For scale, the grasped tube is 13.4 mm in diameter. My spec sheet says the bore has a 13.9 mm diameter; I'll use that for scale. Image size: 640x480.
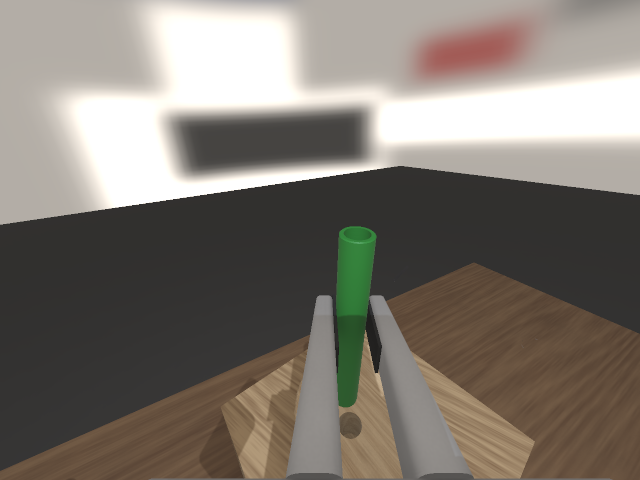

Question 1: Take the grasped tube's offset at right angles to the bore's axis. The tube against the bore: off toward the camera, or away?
toward the camera
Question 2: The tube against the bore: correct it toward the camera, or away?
away
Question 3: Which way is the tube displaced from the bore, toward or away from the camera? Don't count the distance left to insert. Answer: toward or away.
toward
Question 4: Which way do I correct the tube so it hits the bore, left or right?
right
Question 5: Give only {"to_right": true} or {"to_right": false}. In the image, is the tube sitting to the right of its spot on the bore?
{"to_right": false}
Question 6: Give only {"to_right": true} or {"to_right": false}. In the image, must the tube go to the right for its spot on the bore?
{"to_right": true}
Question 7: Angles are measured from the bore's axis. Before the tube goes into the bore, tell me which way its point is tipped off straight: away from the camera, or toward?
Away
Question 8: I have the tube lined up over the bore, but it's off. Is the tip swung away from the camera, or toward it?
Away from the camera.
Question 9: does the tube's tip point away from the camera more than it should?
yes
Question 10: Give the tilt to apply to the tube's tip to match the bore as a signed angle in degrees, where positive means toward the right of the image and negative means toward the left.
+3.9°
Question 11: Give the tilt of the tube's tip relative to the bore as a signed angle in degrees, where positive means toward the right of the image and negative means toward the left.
-3.9°
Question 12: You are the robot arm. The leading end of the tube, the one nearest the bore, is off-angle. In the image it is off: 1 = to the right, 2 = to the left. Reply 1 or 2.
2
